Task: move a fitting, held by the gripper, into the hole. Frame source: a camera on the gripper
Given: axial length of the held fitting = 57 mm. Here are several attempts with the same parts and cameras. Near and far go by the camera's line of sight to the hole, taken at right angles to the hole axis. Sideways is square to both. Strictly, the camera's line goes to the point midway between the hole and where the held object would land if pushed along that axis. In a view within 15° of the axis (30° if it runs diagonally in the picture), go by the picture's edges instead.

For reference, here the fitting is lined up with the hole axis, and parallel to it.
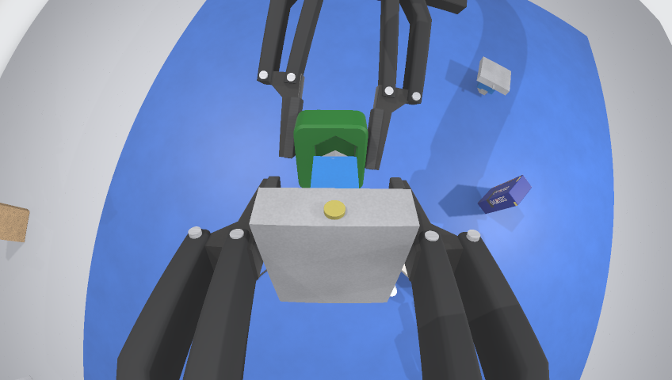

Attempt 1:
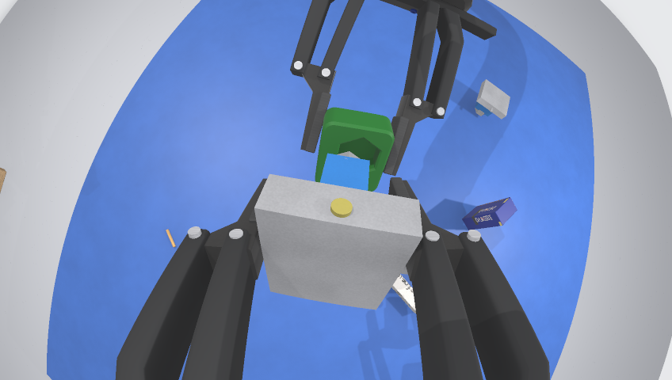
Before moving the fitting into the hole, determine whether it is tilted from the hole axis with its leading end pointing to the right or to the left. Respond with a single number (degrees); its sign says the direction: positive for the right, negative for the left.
+6

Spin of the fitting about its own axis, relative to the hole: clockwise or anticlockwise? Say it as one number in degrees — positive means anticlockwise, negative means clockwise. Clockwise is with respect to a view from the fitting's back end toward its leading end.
+3

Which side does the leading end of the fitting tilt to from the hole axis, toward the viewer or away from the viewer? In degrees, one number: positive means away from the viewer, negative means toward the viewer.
+1
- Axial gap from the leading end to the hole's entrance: 11.2 mm

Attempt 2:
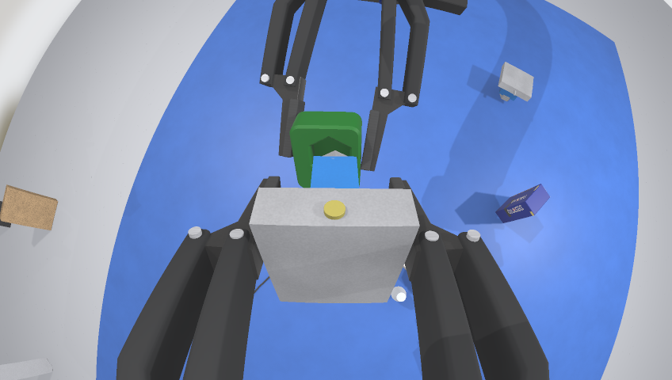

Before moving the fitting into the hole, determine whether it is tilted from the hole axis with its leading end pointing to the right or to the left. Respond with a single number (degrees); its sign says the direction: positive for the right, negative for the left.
-6

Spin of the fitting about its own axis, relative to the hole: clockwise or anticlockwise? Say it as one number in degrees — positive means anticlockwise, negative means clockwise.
-3
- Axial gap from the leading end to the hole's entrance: 12.3 mm

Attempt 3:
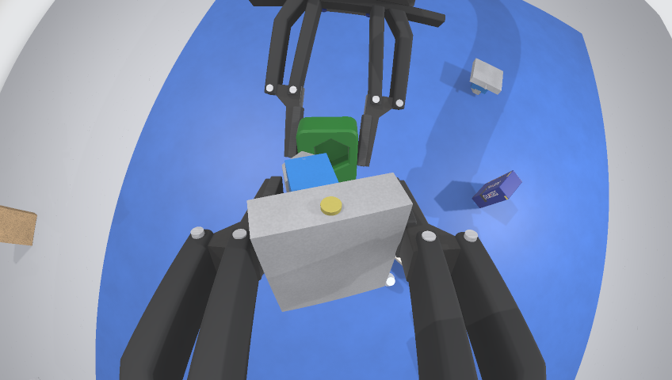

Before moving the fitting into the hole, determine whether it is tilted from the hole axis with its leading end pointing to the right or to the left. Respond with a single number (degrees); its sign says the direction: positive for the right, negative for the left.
-16

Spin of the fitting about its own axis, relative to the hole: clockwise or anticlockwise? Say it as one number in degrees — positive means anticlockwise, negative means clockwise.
-1
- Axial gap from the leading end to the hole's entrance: 31.5 mm

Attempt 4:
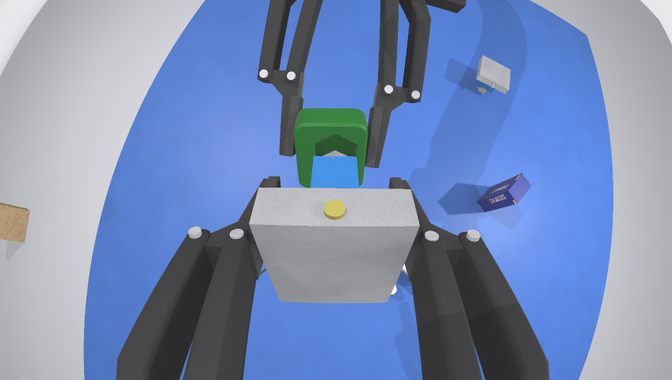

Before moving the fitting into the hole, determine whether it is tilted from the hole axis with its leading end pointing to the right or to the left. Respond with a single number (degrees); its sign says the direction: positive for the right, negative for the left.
0

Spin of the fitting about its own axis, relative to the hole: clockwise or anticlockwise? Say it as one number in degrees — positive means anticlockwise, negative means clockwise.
0

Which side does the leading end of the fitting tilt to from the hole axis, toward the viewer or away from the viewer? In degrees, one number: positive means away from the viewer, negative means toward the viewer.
0
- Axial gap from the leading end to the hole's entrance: 10.6 mm

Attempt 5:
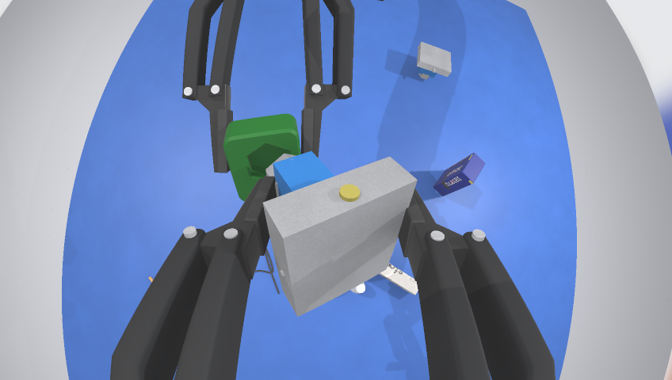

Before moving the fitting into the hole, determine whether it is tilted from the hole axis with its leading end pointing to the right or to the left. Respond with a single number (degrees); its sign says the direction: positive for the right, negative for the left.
-20

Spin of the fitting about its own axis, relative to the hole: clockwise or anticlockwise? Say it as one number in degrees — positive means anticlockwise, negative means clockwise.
-3

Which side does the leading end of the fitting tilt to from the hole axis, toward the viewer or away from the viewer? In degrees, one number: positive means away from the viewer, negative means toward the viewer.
+2
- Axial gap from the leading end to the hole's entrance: 5.1 mm

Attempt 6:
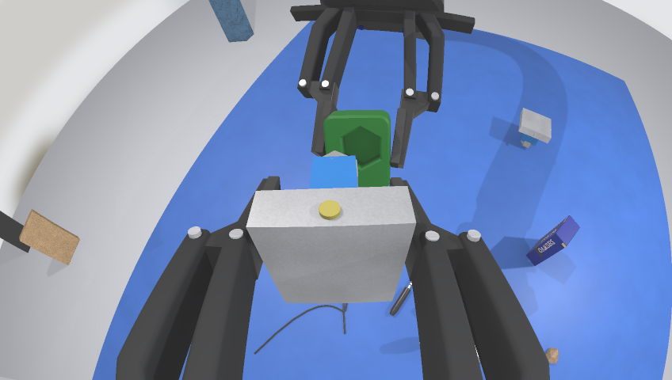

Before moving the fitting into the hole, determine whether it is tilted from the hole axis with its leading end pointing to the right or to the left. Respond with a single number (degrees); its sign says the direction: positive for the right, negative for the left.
-16

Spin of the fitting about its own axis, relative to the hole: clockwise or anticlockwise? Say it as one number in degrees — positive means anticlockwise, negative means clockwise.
-3

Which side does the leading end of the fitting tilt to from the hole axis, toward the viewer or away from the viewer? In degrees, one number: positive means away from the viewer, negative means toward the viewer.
-13
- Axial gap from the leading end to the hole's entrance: 22.3 mm

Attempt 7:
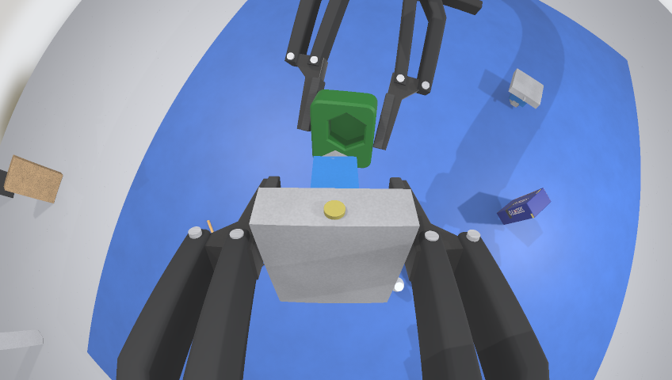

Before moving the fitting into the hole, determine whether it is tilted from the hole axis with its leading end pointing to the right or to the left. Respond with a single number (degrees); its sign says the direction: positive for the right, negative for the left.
-10

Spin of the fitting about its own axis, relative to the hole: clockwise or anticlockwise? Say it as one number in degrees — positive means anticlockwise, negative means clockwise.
0
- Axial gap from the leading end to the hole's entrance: 30.0 mm
